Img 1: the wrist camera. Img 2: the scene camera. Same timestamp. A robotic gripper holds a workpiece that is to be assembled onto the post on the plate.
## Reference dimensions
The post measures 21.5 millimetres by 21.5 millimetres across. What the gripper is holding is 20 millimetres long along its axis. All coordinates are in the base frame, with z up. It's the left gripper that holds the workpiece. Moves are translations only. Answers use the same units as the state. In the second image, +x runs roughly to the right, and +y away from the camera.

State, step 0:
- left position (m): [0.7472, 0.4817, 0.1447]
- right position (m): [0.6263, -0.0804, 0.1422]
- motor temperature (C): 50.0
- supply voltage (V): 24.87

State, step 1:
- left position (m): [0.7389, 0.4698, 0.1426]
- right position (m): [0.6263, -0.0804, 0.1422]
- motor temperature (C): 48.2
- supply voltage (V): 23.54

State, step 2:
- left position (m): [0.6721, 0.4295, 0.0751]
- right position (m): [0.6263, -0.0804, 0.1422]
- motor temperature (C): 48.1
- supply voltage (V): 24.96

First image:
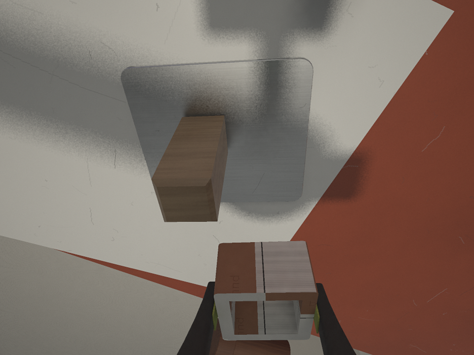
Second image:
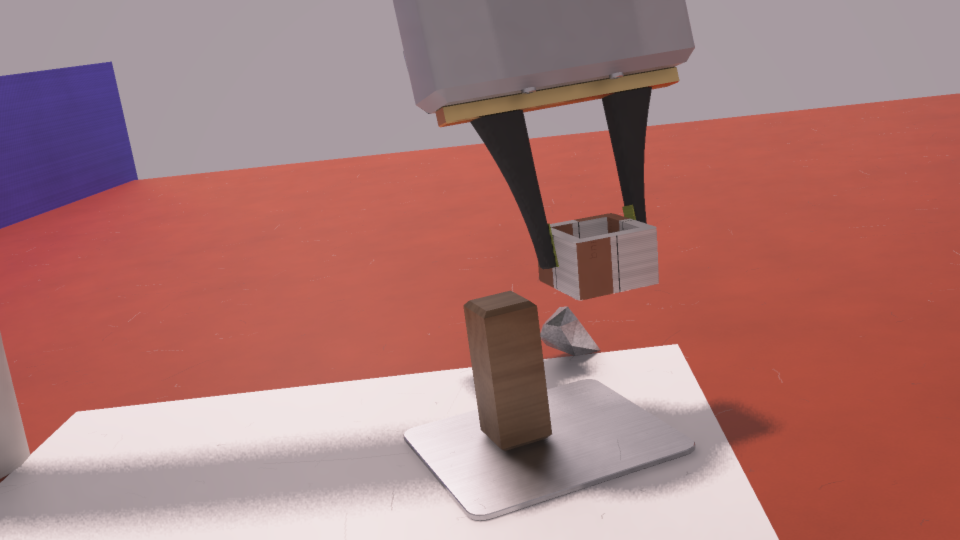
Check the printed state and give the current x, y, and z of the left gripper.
[0.6721, 0.4295, 0.0751]
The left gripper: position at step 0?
[0.7472, 0.4817, 0.1447]
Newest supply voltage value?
24.96 V
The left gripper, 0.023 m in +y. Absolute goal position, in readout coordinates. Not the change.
[0.6721, 0.4525, 0.0751]
